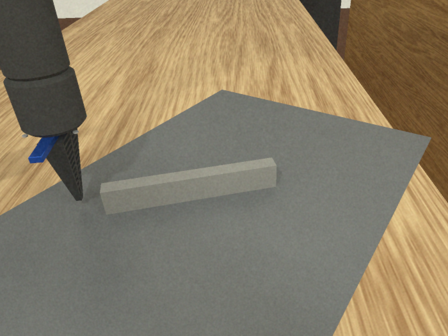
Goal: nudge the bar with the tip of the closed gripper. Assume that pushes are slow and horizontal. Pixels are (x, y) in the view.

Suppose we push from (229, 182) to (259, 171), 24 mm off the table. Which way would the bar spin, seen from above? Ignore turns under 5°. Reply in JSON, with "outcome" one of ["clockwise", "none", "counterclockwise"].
{"outcome": "none"}
